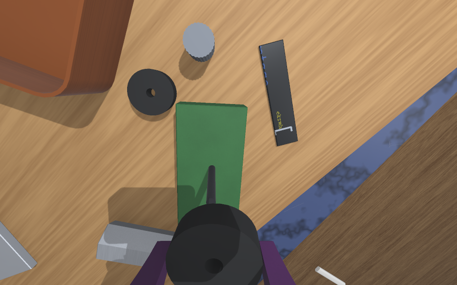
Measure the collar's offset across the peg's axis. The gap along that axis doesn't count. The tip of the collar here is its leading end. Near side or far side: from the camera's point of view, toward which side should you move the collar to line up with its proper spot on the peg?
Far side
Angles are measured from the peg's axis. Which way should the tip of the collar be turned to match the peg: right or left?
Left
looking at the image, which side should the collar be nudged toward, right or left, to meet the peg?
left
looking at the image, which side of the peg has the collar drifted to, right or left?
right
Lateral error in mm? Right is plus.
3.2 mm
